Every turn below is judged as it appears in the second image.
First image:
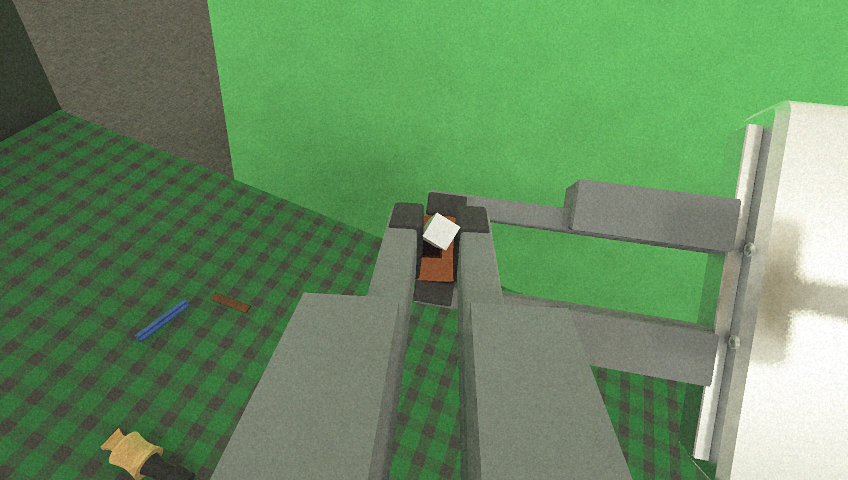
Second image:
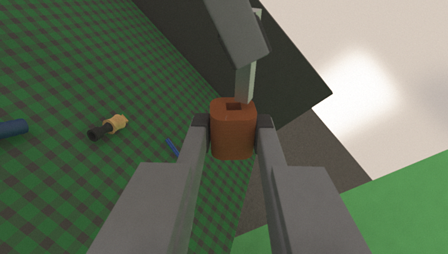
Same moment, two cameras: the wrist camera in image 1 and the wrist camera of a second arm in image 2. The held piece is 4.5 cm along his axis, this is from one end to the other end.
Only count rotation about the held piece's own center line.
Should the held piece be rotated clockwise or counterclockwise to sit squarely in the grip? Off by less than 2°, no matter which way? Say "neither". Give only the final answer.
counterclockwise
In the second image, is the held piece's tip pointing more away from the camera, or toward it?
away
